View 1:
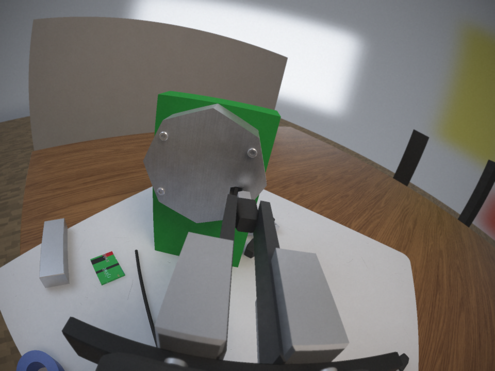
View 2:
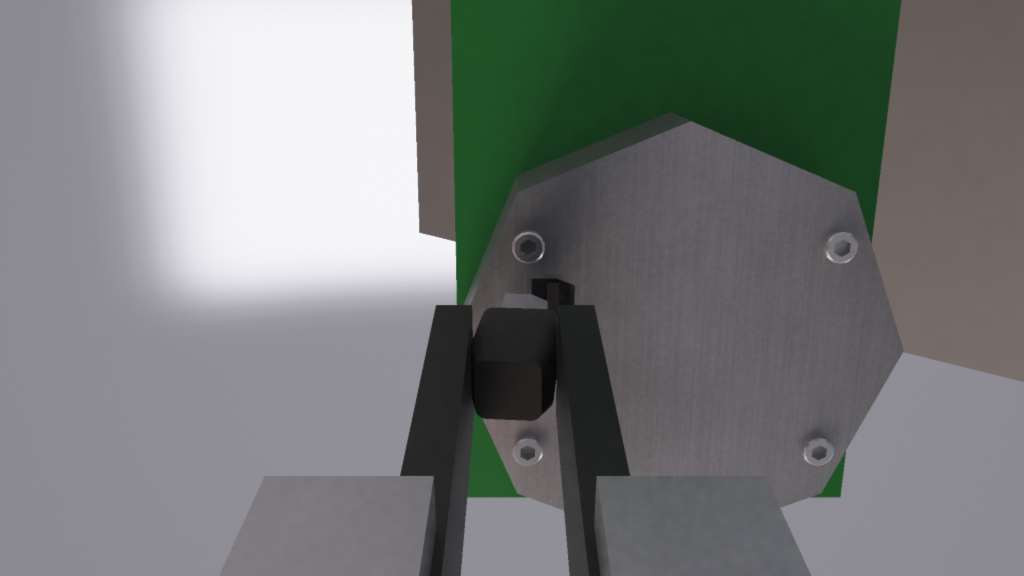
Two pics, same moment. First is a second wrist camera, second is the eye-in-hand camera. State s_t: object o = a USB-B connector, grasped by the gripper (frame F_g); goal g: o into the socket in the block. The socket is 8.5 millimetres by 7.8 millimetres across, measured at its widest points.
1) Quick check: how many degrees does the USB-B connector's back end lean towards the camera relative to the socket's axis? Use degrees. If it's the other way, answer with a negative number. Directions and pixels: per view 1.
1
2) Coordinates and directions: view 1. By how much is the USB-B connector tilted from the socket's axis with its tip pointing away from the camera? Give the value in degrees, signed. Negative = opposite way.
1
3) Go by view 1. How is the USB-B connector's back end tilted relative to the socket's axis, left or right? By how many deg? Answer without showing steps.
6 degrees right
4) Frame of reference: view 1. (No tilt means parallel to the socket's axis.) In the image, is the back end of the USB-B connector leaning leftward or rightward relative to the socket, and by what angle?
Rightward, 6°
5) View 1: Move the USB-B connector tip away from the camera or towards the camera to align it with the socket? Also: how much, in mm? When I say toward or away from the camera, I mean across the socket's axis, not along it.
0.5 mm away
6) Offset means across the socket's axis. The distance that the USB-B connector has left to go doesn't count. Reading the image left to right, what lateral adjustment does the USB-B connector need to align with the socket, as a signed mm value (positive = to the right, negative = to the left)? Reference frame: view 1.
-4.9 mm
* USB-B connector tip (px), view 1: (242, 196)
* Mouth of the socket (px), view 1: (235, 192)
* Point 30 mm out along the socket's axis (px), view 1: (232, 219)
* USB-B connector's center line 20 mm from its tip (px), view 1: (245, 214)
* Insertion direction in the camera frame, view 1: [0.03, -0.50, 0.87]
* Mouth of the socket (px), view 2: (552, 301)
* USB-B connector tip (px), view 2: (526, 315)
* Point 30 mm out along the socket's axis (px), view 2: (561, 362)
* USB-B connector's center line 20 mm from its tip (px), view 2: (515, 360)
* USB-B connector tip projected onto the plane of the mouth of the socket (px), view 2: (526, 306)
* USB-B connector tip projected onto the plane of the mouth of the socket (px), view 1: (243, 192)
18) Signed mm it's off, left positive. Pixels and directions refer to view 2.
4.9 mm
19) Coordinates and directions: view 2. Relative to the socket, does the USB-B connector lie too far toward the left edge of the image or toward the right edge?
It lies too far toward the left edge.
